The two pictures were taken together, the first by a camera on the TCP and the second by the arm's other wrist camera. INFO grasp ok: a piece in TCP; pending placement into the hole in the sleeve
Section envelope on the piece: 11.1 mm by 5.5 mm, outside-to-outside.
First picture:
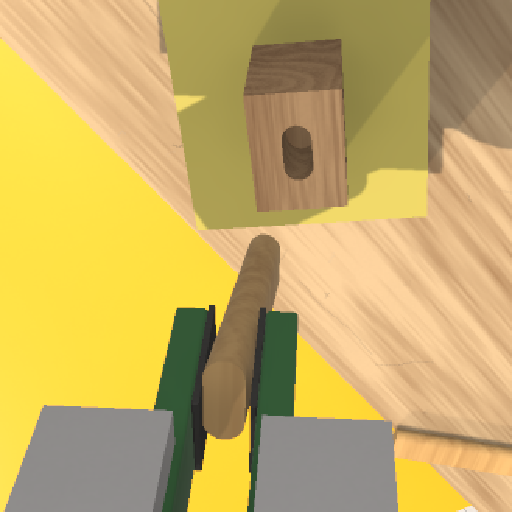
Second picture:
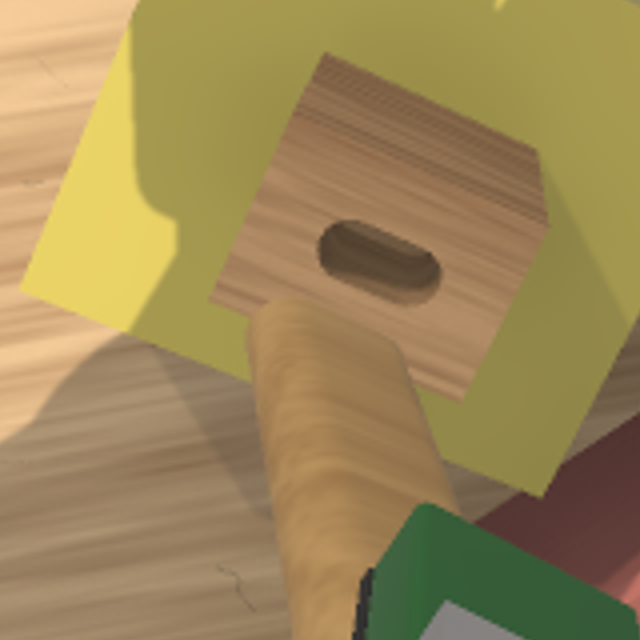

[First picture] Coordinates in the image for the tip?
(264, 264)
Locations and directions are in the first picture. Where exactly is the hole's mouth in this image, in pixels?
(297, 153)
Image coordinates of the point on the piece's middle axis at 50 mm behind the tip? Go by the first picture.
(227, 390)
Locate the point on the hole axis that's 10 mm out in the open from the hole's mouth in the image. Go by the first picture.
(296, 175)
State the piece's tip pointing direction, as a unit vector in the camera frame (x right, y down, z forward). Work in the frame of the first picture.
[0.07, -0.48, 0.87]
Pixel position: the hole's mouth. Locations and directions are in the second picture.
(379, 263)
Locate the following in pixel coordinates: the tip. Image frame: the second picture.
(326, 352)
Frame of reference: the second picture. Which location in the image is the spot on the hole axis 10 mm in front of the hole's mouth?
(372, 301)
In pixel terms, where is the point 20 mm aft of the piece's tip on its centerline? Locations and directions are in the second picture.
(369, 511)
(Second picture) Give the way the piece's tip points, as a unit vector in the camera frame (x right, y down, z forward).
[-0.32, -0.38, 0.87]
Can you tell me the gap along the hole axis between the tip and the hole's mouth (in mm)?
36.8 mm
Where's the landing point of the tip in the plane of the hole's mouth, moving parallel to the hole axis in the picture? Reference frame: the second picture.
(366, 197)
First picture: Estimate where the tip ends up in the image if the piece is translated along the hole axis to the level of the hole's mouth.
(273, 171)
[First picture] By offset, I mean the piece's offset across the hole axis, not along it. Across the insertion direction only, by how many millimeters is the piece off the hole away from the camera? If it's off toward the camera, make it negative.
+4.5 mm
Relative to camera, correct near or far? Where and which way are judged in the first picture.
Near
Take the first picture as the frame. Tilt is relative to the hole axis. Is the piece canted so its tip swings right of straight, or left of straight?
Right
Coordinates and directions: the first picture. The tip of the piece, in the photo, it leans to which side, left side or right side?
right
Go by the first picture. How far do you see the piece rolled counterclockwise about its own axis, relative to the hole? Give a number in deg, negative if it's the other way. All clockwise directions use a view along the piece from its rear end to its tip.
-6.7
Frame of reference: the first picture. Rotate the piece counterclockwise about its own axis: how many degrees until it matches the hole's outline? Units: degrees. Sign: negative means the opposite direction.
6.7
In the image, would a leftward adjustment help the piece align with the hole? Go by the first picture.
No
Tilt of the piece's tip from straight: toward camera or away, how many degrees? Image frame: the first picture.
Away, 12.1°
